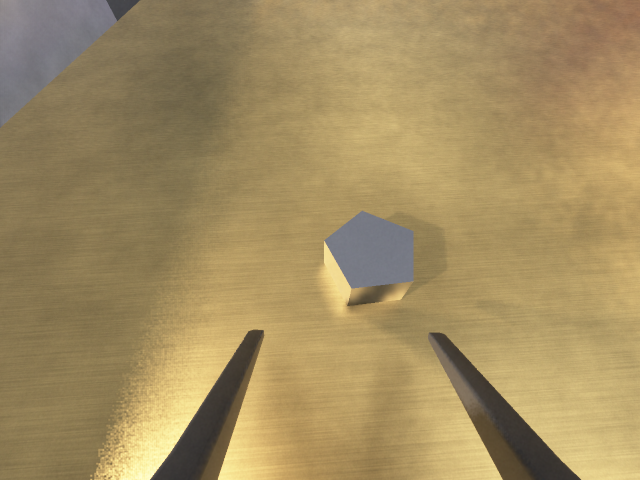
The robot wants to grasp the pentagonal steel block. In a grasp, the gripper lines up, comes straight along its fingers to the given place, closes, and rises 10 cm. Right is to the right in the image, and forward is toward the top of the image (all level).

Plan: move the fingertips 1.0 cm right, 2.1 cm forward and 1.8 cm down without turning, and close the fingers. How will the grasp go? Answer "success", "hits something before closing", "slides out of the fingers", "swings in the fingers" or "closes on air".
closes on air

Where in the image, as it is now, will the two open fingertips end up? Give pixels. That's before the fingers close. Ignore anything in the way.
[293, 303] and [426, 305]

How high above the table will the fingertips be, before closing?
2.1 cm
